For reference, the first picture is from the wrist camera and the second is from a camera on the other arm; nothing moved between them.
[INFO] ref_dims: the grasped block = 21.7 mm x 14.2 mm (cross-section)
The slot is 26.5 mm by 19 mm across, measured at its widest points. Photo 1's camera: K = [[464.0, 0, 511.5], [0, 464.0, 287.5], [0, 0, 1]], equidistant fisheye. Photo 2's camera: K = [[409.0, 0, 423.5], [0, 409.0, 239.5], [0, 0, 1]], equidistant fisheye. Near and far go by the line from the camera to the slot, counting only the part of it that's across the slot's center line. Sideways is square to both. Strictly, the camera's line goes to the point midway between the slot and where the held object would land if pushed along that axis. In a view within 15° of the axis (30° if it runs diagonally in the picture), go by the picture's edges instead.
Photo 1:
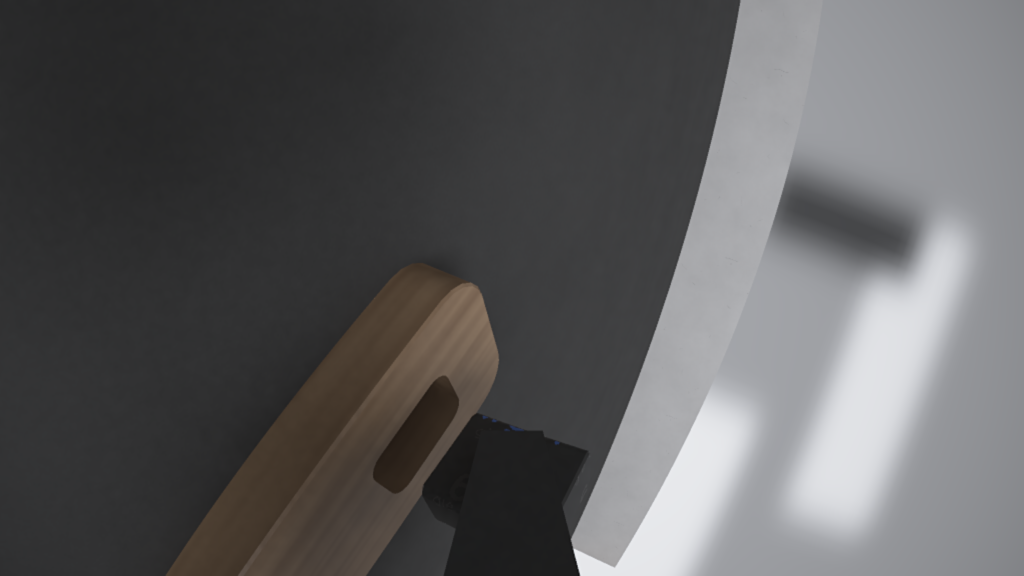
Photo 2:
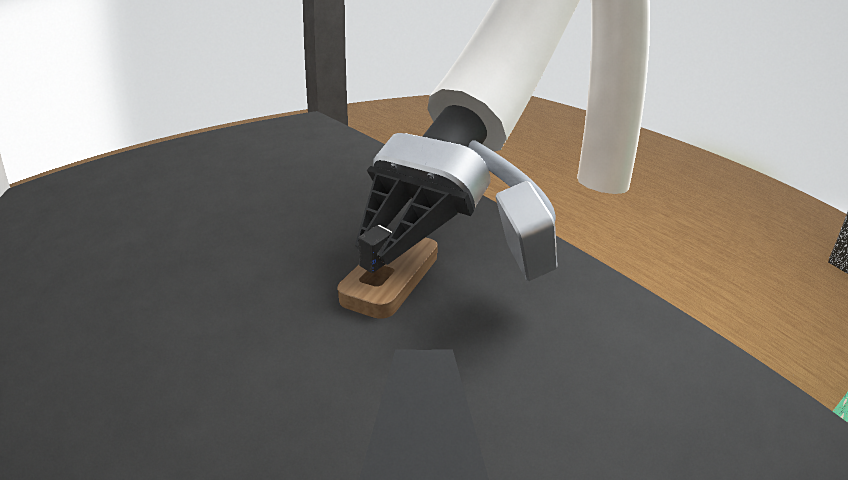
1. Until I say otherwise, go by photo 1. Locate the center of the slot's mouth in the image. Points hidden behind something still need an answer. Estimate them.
[419, 437]
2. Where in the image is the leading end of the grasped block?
[455, 466]
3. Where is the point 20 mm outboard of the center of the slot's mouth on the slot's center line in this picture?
[499, 483]
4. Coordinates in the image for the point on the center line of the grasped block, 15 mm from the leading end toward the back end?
[520, 493]
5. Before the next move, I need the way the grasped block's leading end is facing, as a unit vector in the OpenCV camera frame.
[-0.88, -0.20, 0.43]
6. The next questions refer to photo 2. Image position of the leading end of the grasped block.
[375, 262]
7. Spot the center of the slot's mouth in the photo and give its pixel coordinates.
[376, 274]
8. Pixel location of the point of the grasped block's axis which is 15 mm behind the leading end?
[375, 246]
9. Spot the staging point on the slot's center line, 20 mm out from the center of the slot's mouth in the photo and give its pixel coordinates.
[375, 251]
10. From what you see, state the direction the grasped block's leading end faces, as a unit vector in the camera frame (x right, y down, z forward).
[-0.08, 0.80, 0.60]
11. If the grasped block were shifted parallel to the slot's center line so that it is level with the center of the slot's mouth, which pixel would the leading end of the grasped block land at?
[375, 273]
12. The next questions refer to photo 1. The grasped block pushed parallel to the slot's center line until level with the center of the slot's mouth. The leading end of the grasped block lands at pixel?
[418, 443]
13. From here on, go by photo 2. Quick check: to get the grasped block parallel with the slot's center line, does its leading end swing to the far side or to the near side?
Near side
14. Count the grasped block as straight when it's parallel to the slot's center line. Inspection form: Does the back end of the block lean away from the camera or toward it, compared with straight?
The back end leans 8° toward the camera.
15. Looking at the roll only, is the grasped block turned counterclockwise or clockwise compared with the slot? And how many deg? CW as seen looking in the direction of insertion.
13° clockwise
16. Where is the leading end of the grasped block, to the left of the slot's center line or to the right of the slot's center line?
Left
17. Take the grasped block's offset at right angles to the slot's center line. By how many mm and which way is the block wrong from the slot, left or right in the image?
0.8 mm left
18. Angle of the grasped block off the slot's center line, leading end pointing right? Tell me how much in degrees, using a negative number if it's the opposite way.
-3
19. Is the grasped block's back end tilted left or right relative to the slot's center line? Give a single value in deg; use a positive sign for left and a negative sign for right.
-3
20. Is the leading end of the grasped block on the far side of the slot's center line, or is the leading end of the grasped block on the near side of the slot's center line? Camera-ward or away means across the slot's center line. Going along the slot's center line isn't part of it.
Far side
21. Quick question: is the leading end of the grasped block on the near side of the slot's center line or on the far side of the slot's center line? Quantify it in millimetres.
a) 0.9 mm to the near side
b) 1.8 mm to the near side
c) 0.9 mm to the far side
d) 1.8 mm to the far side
d
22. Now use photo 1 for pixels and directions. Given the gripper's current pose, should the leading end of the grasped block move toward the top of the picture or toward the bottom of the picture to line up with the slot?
Up
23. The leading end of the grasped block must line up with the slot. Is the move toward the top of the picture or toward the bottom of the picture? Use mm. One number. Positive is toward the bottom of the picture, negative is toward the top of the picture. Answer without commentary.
-1.3
